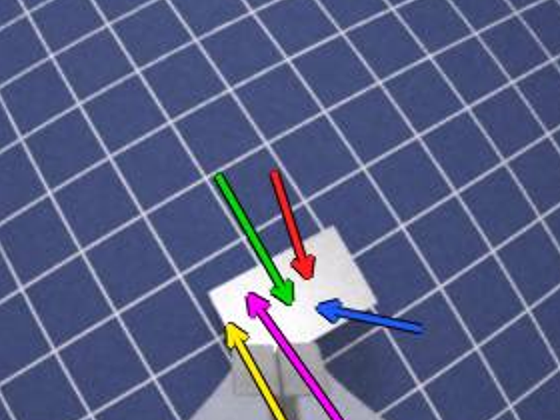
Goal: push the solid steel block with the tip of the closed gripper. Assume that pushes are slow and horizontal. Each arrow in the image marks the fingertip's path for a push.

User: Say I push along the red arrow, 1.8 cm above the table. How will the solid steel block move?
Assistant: It slides, and turns clockwise by about 30° (seen from above).
